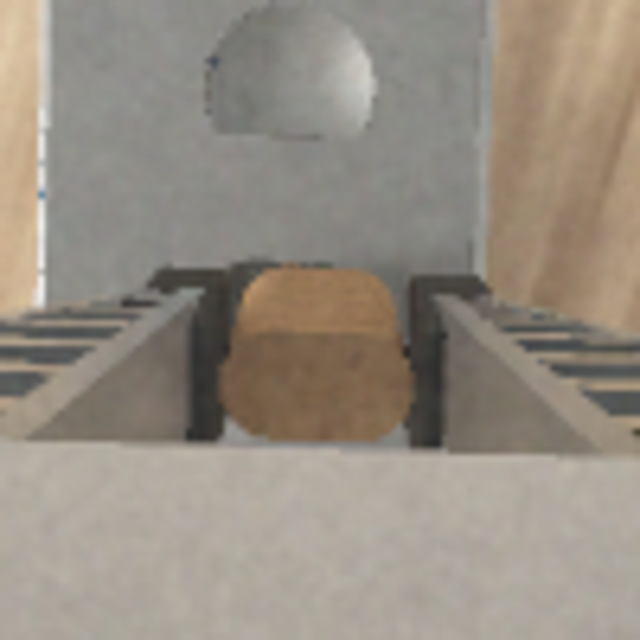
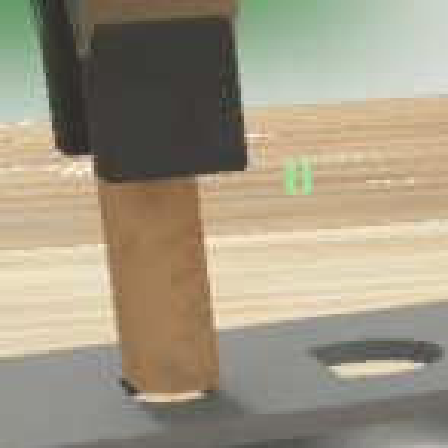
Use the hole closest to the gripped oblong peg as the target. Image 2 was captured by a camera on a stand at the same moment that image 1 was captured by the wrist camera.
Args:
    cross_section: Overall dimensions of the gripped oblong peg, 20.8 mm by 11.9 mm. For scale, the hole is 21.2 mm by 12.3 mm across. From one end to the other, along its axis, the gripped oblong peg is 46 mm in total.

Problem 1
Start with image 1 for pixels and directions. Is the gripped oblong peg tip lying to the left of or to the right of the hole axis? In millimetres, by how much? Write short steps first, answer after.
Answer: Tip at (318, 310), hole at (283, 305)
Gap along the axis ≈ 2.0 mm
Pushed straight in, it lands at (318, 308)
Its miss has a component of 35.3 px right
Scale that way ≈ 7.26 px/mm
Offset = 35.3 / 7.26 = 4.9 mm
=> Right, 4.9 mm

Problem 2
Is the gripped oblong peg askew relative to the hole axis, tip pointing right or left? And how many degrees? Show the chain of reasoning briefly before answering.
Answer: Tip at (318, 310)
30 mm back along its center line: (317, 355)
If it were straight, that would be at (317, 355)
The difference has a component of 0.0 px right
At about 8.52 px/mm, that's 0.0 / 8.52 = 0.0 mm
Its tail end leans asin(0.0 / 30) = 0° that way
=> 0°

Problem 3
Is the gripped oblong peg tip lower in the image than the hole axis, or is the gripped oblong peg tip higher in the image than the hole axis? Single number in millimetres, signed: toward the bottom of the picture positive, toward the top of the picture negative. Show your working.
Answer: Tip at (318, 310), hole at (283, 305)
Gap along the axis ≈ 2.0 mm
Pushed straight in, it lands at (318, 308)
Its miss has a component of 3.1 px toward the bottom of the picture
Scale that way ≈ 7.2 px/mm
Offset = 3.1 / 7.2 = 0.4 mm
=> 0.4

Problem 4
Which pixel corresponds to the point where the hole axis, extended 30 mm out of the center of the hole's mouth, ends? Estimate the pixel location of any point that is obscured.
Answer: (276, 348)

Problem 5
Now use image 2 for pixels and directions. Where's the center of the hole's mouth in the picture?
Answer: (167, 384)

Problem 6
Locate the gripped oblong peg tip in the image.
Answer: (171, 377)

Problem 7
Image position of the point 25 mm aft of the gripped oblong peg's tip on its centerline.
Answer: (148, 197)

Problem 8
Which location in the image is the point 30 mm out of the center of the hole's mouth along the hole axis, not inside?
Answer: (139, 170)

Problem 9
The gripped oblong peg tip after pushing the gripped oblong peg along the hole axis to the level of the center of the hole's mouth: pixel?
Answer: (172, 391)
